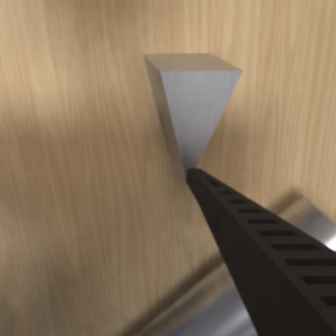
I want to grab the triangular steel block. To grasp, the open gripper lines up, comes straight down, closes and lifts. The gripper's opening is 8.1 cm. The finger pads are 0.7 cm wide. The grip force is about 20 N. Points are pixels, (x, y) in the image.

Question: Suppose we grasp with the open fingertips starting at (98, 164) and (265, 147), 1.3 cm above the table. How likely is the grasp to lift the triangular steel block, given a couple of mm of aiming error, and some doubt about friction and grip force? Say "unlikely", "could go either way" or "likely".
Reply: likely
